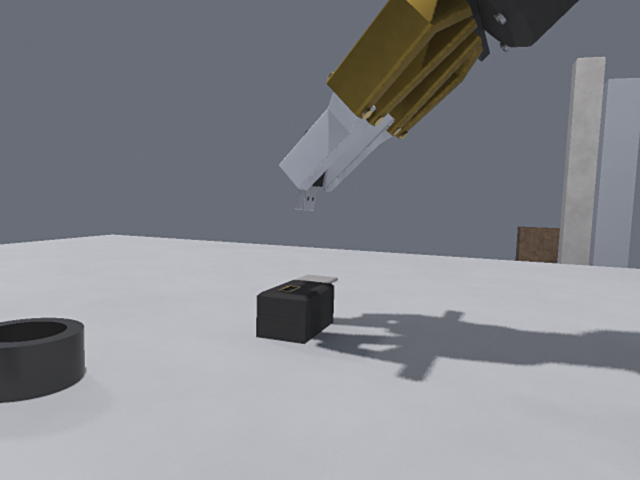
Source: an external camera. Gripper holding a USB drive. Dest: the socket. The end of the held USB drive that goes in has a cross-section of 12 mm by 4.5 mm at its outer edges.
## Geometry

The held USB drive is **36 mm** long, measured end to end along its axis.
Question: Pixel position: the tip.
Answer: x=304, y=209
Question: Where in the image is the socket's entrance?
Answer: x=289, y=288
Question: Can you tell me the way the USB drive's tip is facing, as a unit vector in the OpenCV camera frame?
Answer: [-0.16, 0.98, 0.11]
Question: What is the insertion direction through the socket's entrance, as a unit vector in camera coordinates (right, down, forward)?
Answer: [-0.03, 1.00, 0.09]
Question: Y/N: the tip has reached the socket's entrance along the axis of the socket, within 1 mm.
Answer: no
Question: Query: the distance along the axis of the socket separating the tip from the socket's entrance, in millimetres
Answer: 39.6 mm
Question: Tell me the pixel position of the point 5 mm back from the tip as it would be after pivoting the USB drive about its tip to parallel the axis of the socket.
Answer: x=304, y=199
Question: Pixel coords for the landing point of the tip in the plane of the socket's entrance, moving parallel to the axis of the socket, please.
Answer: x=302, y=291
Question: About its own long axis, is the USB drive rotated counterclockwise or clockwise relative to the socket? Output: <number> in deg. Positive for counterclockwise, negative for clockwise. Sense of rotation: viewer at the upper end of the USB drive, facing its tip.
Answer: -4
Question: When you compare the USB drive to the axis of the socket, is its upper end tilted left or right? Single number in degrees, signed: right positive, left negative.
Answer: 7
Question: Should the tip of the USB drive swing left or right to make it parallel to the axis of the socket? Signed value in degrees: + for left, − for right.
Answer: -7
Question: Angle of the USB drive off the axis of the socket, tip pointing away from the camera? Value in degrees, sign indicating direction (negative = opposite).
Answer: 2
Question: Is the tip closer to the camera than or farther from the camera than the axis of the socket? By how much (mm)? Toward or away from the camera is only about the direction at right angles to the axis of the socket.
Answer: Hard to tell from this view: somewhere between 10.0 mm closer and 1.0 mm farther. I'd look again from closer, or from another side.
